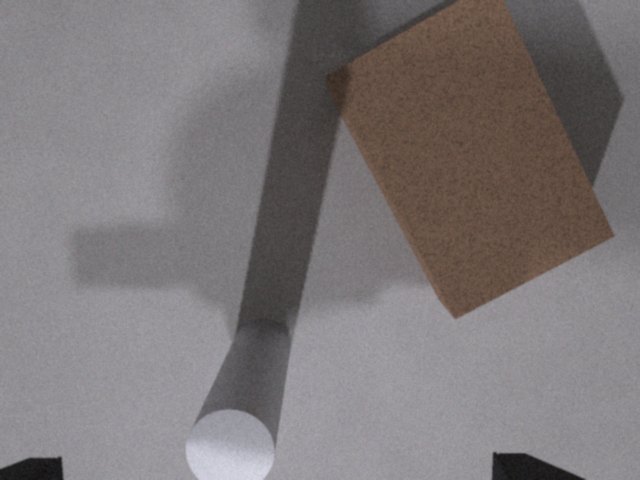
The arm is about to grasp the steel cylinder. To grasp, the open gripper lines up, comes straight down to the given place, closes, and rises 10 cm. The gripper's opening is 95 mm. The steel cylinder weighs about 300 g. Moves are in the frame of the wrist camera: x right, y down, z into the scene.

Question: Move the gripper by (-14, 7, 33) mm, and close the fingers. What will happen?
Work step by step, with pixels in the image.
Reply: Open fingertips: (69, 450) and (405, 447)
Their height above the table: 79 mm
Way in: clear.
The fingers overlap it by 6 mm from their tips.
Width at the pads: 23 mm
Once gripped, the pads press on it head-on.
Weight: about 300 g
Center of mass: (249, 386), 2 mm horizontally from the middle of where it's gripped
The pads can hold that.
Answer: It's held firmly, and lifts cleanly.
